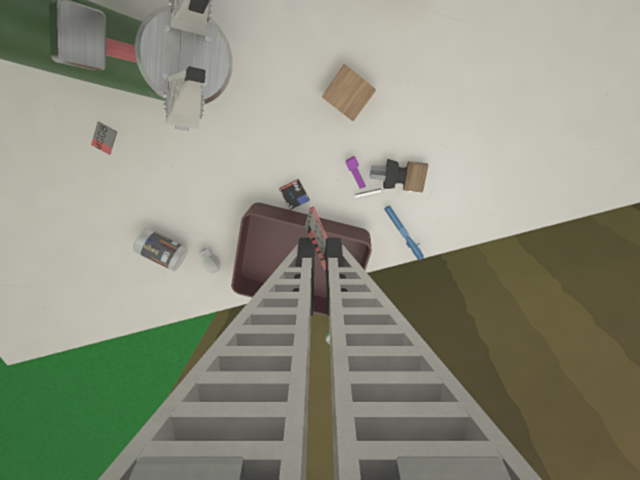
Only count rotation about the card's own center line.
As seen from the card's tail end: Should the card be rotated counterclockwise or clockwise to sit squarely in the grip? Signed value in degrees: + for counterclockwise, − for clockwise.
-22
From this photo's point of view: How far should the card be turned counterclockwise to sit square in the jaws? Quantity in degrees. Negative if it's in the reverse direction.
-22
